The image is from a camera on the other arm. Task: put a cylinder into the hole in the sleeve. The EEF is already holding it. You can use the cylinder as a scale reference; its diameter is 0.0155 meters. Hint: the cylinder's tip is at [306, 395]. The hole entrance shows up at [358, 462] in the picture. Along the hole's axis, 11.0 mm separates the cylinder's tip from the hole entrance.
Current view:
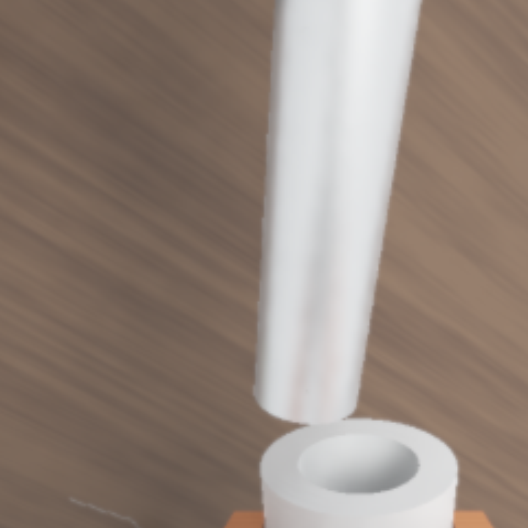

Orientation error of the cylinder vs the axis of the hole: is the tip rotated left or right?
left

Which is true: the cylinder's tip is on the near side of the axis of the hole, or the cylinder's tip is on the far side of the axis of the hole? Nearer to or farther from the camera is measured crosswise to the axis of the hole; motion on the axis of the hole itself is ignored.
far side

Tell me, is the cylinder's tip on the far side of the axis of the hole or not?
yes

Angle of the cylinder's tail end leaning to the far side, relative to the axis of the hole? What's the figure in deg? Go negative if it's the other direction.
-6

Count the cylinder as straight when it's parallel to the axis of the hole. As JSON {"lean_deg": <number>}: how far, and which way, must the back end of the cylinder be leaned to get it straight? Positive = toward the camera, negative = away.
{"lean_deg": -6}

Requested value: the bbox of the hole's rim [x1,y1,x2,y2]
[298, 434, 419, 494]

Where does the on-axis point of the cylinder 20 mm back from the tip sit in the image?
[319, 265]

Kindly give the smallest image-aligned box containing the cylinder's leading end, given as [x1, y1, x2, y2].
[254, 370, 356, 424]

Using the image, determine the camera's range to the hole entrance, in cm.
11.2 cm

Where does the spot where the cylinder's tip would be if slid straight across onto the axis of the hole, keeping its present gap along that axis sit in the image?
[359, 398]

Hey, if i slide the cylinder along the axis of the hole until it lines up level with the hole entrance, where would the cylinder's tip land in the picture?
[308, 459]

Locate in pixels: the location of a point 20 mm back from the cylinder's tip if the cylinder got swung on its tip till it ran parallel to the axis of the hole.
[300, 258]

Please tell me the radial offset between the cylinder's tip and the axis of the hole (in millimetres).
8.1
